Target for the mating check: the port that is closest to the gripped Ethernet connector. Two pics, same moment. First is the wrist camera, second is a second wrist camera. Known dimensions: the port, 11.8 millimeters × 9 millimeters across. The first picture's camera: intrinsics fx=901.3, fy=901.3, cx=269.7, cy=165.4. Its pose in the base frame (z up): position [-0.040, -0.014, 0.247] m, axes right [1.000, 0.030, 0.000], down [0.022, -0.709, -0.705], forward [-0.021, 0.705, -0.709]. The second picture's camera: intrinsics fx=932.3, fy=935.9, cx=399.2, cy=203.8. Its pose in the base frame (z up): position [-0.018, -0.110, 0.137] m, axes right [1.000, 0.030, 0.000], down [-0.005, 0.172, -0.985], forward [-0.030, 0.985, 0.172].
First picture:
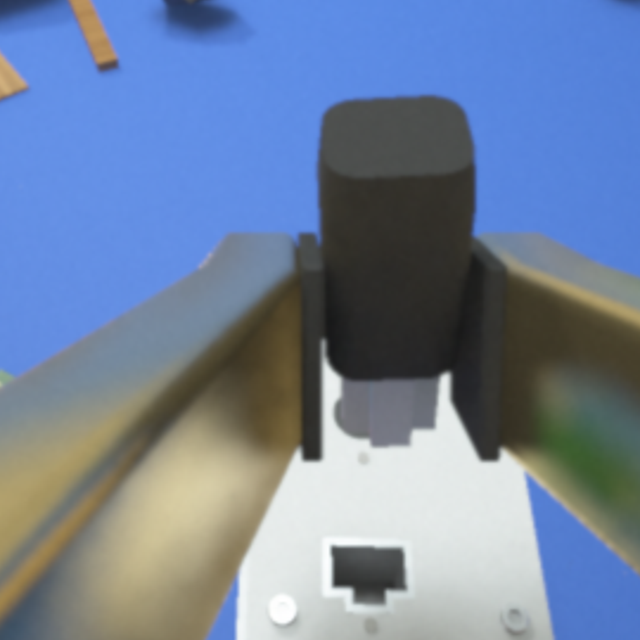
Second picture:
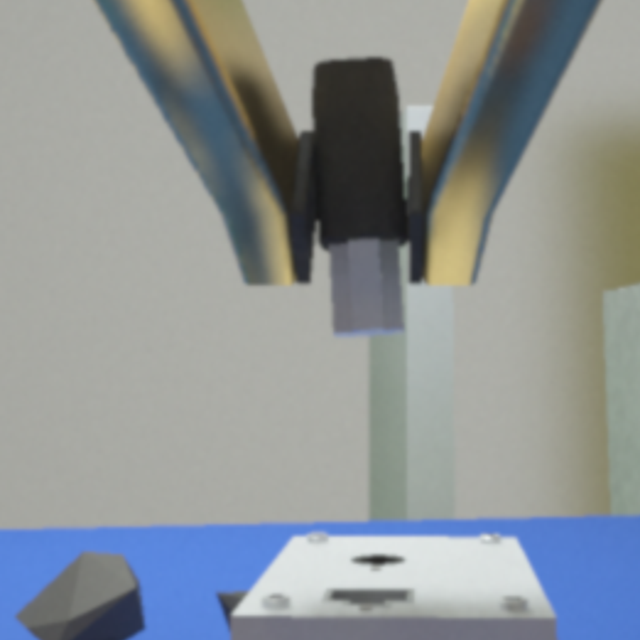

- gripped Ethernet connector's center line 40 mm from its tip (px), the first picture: (394, 183)
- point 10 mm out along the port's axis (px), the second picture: (369, 526)
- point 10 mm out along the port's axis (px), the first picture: (373, 541)
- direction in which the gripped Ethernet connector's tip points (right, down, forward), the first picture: [0.07, 0.74, 0.67]
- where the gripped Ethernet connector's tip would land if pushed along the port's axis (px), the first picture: (363, 537)
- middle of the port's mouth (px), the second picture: (369, 595)
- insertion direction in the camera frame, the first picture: [0.00, 0.70, 0.71]
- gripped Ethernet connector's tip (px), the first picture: (386, 409)
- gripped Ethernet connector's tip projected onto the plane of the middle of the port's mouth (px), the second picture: (368, 588)
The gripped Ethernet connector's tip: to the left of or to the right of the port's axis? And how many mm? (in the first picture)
left, 1.5 mm
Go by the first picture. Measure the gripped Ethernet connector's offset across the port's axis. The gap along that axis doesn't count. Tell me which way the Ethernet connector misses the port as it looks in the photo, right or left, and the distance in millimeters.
Left, 1.5 millimeters
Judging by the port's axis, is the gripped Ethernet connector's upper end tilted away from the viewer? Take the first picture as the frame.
yes
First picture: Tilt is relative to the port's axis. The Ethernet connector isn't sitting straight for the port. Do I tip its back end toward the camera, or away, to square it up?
Toward
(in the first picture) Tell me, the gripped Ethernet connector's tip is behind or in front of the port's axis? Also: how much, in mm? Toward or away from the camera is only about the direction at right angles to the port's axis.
behind, 4.5 mm
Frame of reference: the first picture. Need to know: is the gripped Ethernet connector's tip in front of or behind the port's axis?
behind
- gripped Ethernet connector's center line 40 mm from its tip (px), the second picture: (356, 104)
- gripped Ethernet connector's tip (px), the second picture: (369, 334)
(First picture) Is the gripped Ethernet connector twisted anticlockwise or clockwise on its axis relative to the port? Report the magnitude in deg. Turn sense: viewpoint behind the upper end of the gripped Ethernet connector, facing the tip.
anticlockwise, 1.8°
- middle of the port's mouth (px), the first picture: (368, 567)
